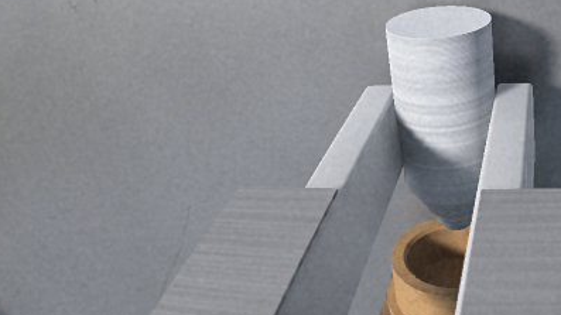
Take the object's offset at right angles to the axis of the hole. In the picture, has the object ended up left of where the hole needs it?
No
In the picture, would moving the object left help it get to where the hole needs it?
Yes
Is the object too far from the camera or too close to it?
Too far from the camera, by 4.9 mm.
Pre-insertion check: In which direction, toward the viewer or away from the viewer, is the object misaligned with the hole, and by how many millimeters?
Away from the viewer, 4.9 mm
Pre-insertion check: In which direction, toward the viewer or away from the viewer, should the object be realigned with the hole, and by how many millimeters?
Toward the viewer, 4.9 mm
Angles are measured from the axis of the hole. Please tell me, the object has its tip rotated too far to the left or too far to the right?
Too far to the right.
